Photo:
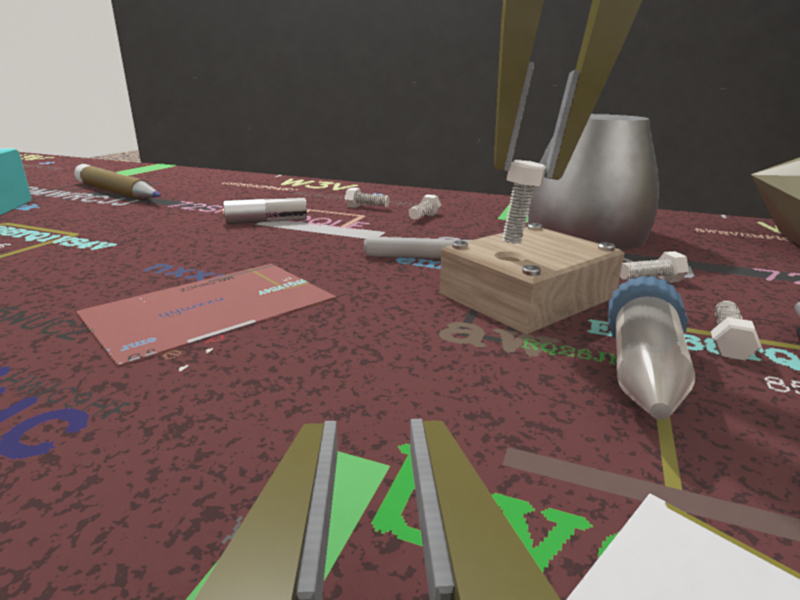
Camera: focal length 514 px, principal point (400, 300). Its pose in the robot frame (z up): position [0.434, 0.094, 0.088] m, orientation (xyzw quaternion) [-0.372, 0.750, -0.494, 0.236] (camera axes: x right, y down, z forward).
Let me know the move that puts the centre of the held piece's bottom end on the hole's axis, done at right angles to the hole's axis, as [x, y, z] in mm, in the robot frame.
[0.1, 0.1, 0.0]
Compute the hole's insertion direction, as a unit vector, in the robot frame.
[0.00, 0.00, -1.00]
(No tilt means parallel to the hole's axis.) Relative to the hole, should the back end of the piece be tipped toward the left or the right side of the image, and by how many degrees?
Toward the left side, 6 degrees
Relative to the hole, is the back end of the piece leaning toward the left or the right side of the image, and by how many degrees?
Toward the right side, 6 degrees
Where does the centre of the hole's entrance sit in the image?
(510, 256)
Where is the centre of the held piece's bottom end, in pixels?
(511, 241)
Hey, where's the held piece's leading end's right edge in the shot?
(521, 242)
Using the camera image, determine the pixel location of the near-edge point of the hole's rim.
(509, 259)
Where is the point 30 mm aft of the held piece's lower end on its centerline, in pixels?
(528, 164)
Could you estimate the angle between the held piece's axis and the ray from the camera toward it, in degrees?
75°
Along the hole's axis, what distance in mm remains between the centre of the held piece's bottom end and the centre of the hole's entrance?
6.3 mm
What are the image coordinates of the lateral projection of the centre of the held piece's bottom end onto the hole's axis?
(511, 241)
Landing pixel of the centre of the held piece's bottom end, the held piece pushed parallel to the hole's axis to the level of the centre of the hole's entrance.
(510, 256)
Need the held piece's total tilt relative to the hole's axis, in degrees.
6°
